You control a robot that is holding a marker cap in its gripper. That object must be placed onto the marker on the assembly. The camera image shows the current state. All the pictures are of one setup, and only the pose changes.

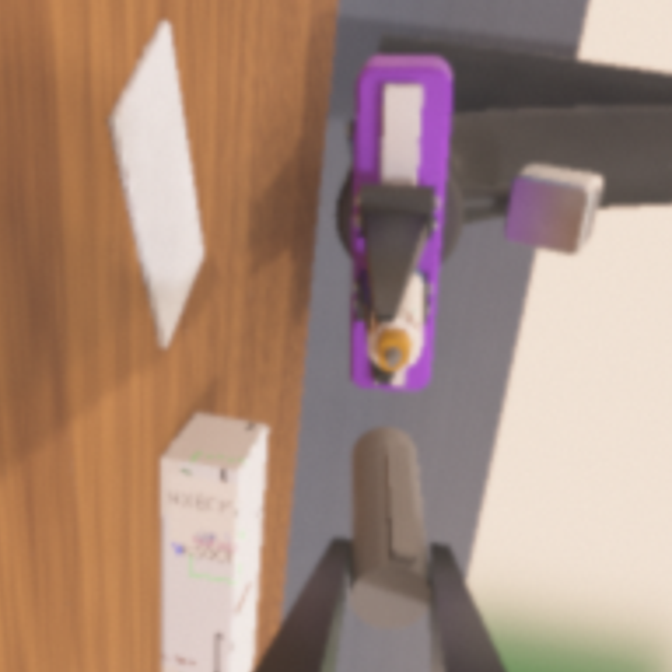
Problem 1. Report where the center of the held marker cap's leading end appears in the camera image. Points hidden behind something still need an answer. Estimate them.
[383, 454]
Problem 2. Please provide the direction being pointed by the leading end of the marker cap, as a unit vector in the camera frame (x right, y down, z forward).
[0.02, -0.59, 0.81]
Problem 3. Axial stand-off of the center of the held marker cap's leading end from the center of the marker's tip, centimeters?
Hard to tell from this far: probably 4.10 to 6.90 cm. A closer look would settle it.

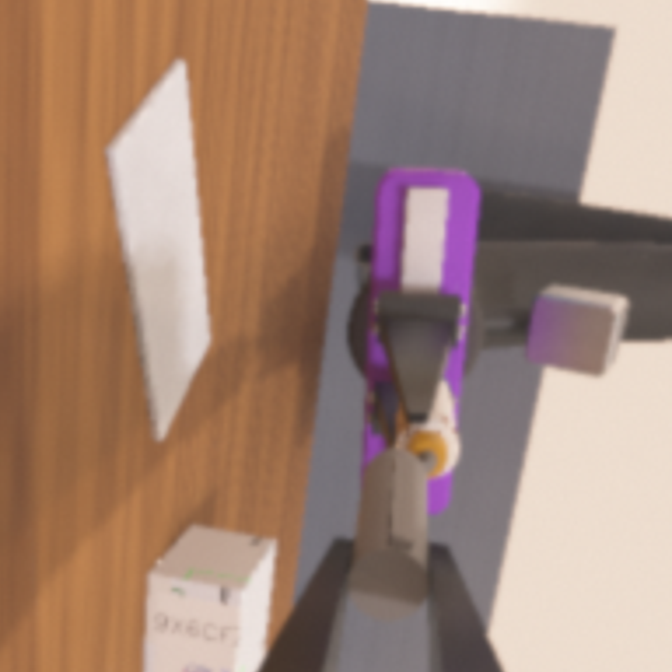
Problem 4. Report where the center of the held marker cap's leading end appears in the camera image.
[394, 478]
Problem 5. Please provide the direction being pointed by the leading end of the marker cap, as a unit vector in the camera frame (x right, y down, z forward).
[0.08, -0.44, 0.89]
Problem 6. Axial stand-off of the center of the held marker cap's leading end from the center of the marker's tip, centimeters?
Hard to tell from this far: probably 0.00 to 1.40 cm. A closer look would settle it.

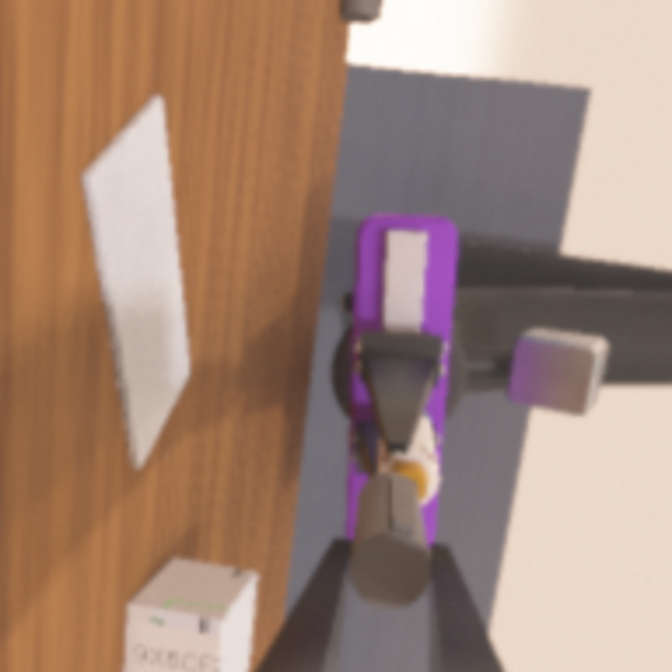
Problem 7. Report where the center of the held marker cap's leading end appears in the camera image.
[388, 502]
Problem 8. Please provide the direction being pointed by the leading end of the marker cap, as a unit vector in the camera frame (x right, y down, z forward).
[0.04, -0.29, 0.96]
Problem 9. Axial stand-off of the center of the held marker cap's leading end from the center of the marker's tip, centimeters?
Hard to tell from this far: probably 0.00 to 1.10 cm. A closer look would settle it.

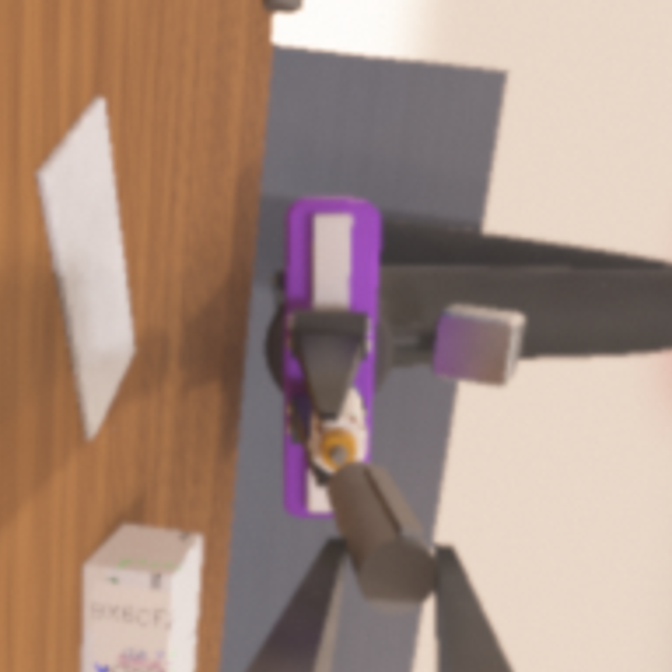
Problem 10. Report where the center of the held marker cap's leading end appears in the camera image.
[357, 490]
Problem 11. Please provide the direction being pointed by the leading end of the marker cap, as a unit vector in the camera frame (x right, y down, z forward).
[-0.13, -0.36, 0.92]
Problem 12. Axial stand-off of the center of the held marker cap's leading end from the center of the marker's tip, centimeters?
Hard to tell from this far: probably 1.20 to 3.80 cm. A closer look would settle it.

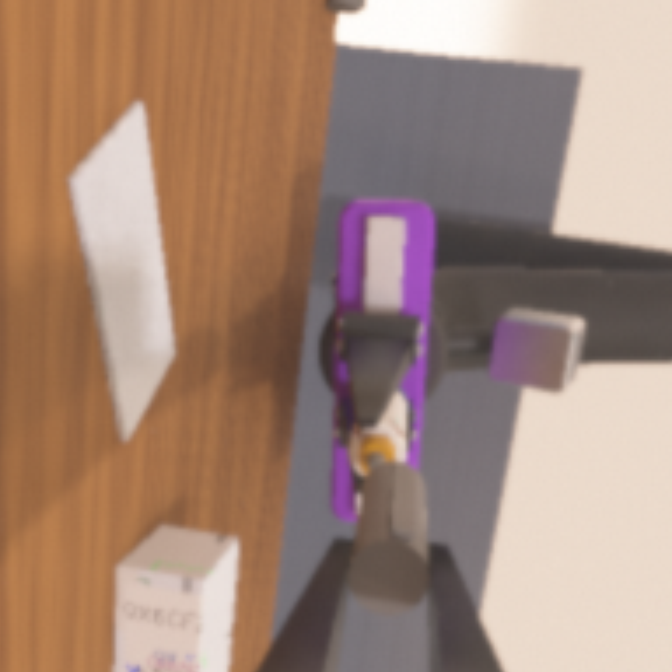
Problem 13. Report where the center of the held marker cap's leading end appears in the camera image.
[393, 490]
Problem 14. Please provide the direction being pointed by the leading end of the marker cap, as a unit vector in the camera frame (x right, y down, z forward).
[0.07, -0.37, 0.93]
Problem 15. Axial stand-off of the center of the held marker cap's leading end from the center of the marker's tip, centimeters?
Hard to tell from this far: probably 0.70 to 3.30 cm. A closer look would settle it.

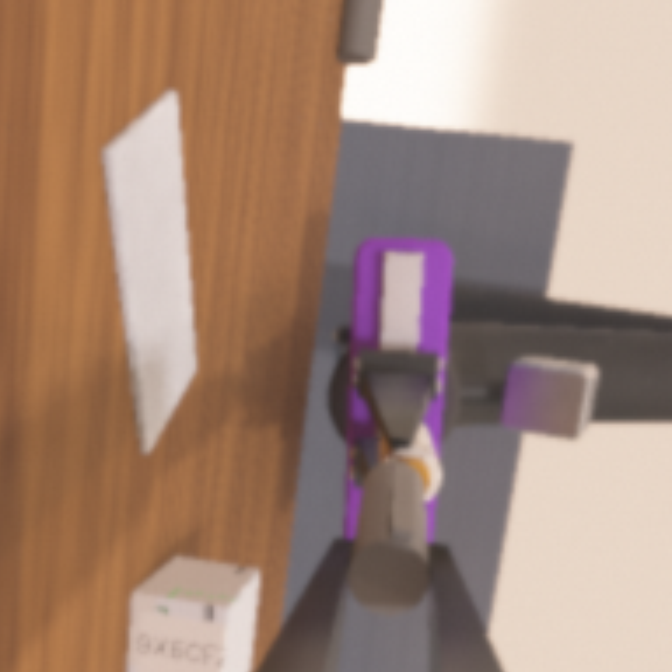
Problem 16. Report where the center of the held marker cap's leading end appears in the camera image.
[393, 490]
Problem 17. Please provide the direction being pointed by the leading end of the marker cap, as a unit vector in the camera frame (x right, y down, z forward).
[0.07, -0.37, 0.93]
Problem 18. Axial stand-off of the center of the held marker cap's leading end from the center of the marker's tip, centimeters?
Hard to tell when looking along the axis: probably 0.00 to 1.50 cm. A look from the side would settle it.

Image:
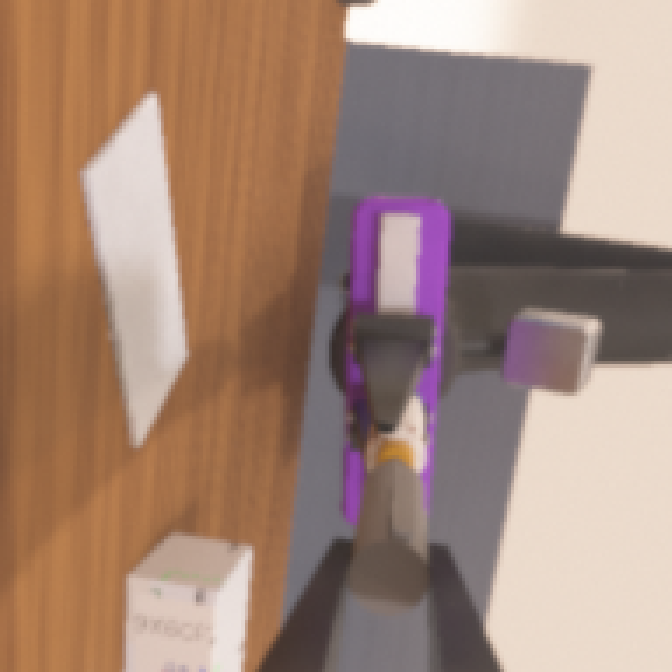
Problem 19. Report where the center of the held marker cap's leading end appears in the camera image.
[393, 490]
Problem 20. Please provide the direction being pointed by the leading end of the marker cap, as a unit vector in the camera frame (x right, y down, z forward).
[0.07, -0.37, 0.93]
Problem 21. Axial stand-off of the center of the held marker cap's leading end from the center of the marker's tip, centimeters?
Hard to tell from this far: probably 0.00 to 2.40 cm. A closer look would settle it.
